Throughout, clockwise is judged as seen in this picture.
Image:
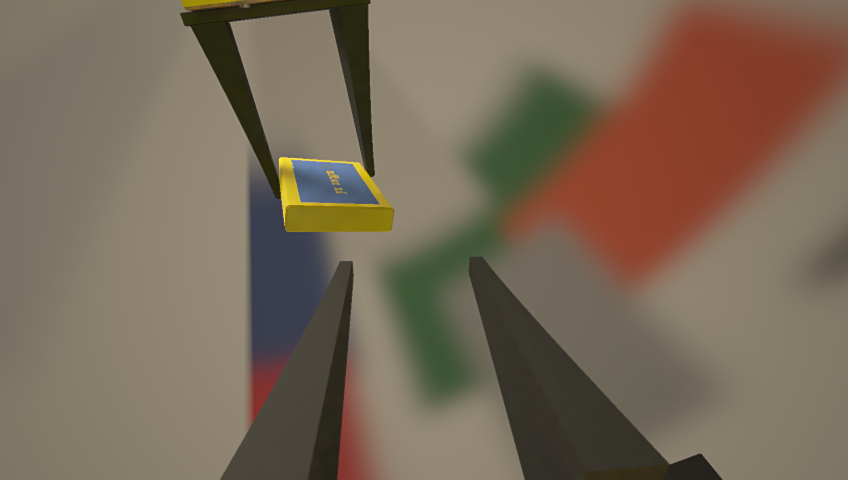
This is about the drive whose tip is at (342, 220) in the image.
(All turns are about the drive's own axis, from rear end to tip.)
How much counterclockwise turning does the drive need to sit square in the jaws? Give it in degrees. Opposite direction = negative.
17
